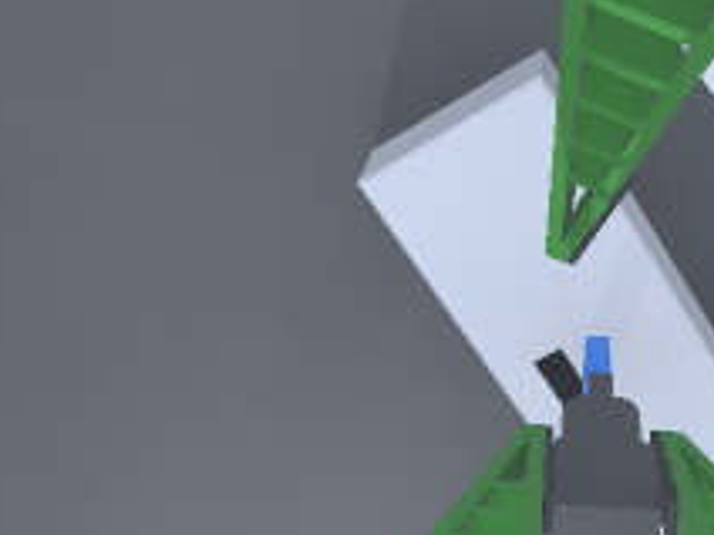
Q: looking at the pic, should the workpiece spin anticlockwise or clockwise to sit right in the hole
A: anticlockwise
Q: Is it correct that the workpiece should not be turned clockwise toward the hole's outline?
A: Yes
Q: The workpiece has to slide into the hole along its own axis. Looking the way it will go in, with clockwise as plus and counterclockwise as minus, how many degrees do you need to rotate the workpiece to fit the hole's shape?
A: -34.9°
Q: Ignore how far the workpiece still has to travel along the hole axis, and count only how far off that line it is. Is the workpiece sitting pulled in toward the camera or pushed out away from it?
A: Pulled in toward the camera, 4.7 mm.
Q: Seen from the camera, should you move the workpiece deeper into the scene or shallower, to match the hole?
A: Deeper
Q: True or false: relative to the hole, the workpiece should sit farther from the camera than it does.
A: True
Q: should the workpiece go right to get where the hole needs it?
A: no
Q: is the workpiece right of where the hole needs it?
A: yes
